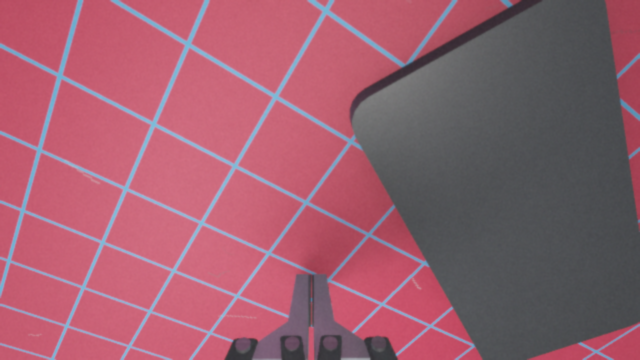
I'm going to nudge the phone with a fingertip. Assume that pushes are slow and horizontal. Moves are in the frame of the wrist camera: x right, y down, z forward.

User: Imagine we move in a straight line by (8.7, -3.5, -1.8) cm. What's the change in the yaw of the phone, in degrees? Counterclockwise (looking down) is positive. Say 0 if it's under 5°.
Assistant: -27
